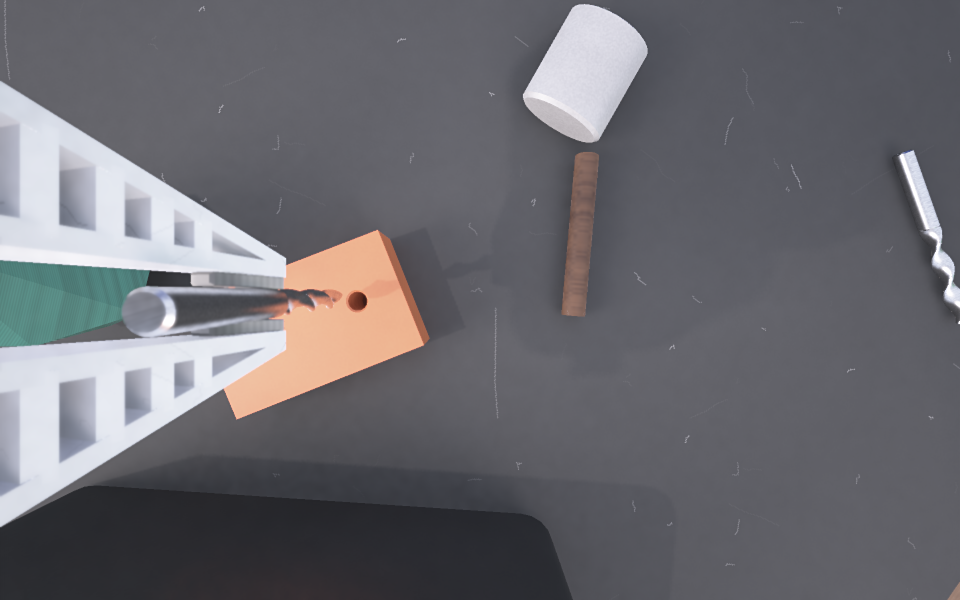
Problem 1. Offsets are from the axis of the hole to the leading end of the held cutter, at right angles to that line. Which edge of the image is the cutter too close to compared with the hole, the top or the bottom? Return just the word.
top

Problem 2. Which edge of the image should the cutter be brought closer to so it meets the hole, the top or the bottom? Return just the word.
bottom

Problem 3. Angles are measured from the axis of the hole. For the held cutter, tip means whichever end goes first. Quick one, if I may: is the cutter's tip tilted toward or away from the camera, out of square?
Away

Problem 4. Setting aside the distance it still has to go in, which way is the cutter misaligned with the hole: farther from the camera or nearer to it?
Farther
